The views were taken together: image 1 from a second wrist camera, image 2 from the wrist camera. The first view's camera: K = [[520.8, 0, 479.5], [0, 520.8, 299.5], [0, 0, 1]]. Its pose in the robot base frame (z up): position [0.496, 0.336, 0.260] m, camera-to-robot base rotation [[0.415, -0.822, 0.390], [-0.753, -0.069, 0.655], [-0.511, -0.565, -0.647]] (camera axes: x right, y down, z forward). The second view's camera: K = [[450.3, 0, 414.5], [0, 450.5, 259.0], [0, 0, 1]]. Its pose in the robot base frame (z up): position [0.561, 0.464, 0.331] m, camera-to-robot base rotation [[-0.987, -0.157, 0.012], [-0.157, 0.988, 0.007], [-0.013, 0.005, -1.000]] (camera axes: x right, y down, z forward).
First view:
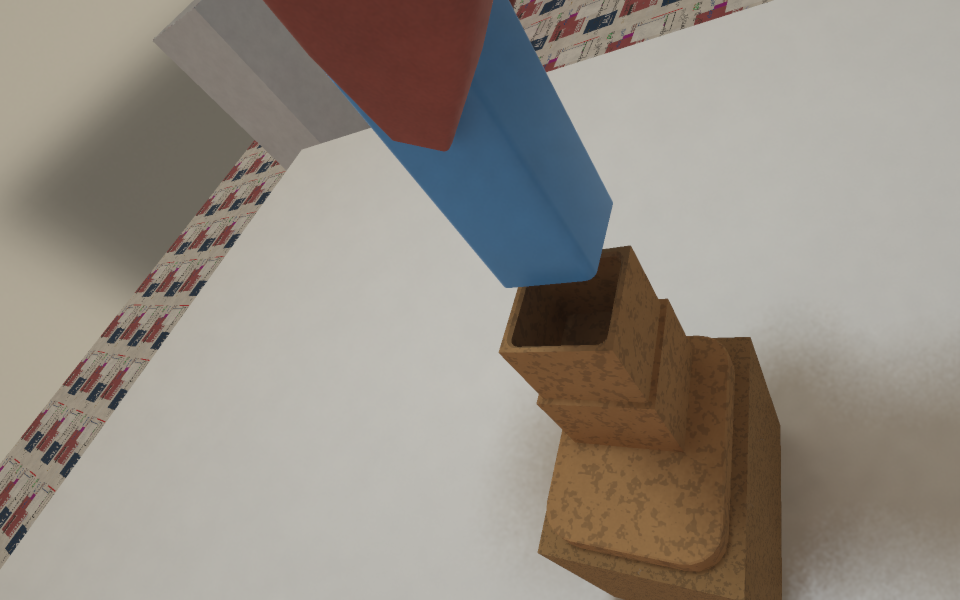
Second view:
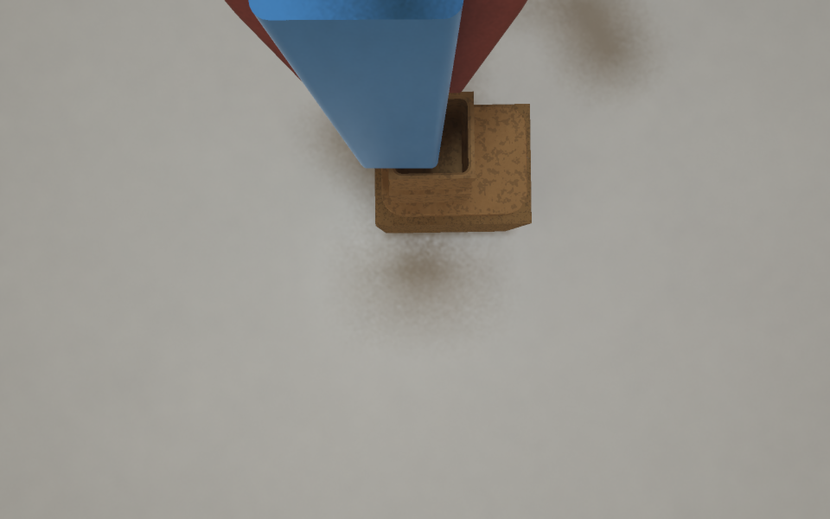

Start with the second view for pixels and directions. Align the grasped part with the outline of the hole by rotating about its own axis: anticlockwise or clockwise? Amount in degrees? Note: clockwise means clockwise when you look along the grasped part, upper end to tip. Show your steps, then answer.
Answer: Across its tip, its midline runs from (360, 129) to (438, 129)
Matched to the hole, that would run from (360, 130) to (438, 128)
So it's rolled about 1° clockwise
Final answer: 1 degree anticlockwise
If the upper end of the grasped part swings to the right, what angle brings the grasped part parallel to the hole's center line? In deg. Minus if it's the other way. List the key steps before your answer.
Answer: Tip at (399, 129)
50 mm back along its center line: (388, 77)
If it were straight, that would be at (390, 75)
The difference has a component of 1.2 px to the left
At about 3.79 px/mm, that's 1.2 / 3.79 = 0.3 mm
Its upper end leans asin(0.3 / 50) = 0° that way
Final answer: 0
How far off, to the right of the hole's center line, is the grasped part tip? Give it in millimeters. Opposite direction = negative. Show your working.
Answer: Tip at (399, 129), hole at (431, 135)
Gap along the axis ≈ 10.5 mm
Pushed straight in, it lands at (400, 136)
Its miss has a component of 30.8 px to the left
Scale that way ≈ 2.51 px/mm
Offset = 30.8 / 2.51 = 12.3 mm
Final answer: -12.3
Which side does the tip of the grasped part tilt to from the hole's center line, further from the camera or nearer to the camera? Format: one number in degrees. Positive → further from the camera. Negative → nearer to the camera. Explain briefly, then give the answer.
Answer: If it were straight, the grasped part would be seen about 16° from end-on
It's seen about 16° from end-on
Its upper end leans 16 - 16 = 0°
Final answer: 0
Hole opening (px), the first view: (564, 299)
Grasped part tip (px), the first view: (556, 243)
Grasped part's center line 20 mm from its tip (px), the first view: (524, 194)
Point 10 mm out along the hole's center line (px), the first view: (549, 278)
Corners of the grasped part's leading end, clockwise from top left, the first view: (526, 213), (614, 197), (595, 280), (500, 288)
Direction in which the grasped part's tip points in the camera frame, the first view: [0.52, 0.57, 0.64]
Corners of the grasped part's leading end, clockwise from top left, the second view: (360, 90), (438, 89), (438, 168), (360, 168)
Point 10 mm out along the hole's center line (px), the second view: (431, 128)
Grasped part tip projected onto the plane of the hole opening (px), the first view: (571, 265)
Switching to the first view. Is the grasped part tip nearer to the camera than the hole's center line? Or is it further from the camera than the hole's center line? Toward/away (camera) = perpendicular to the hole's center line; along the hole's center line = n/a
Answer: Further
